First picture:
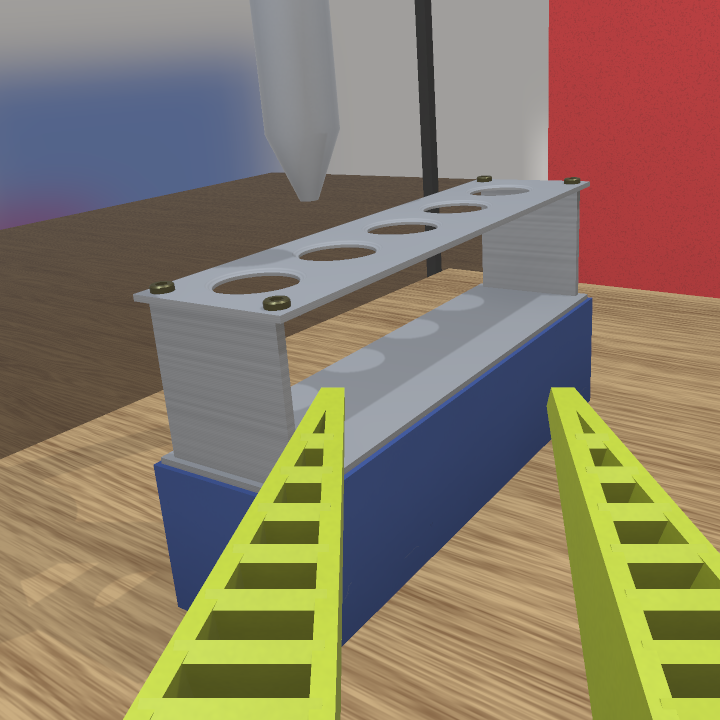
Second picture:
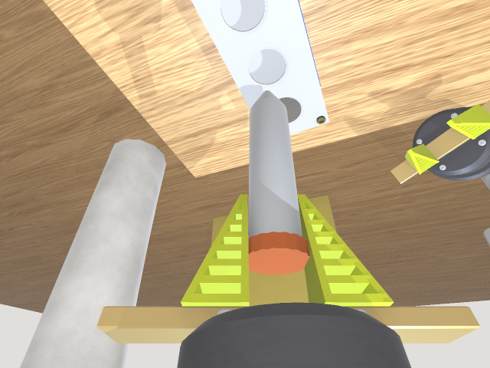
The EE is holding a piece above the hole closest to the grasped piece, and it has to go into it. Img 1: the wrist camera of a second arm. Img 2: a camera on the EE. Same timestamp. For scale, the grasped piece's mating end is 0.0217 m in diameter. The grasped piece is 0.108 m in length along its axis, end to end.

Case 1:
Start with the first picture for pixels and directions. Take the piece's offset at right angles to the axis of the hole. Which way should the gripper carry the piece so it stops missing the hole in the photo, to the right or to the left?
It should carry it to the right.
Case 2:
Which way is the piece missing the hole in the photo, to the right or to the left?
It's missing it to the left.
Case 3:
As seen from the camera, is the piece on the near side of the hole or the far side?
near
